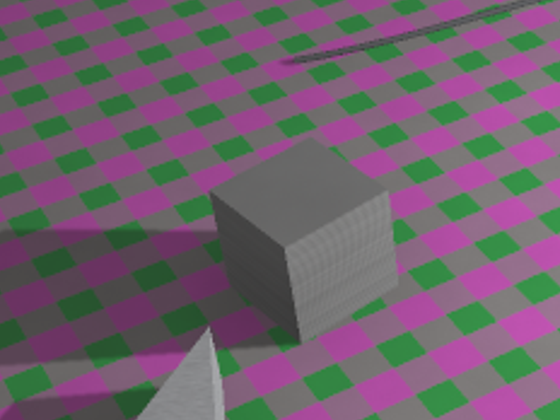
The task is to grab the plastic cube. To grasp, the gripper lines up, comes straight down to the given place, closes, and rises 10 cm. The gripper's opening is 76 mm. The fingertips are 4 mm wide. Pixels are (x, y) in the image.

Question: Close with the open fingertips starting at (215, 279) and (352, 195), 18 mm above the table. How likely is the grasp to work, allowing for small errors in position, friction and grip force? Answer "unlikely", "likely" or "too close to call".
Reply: likely
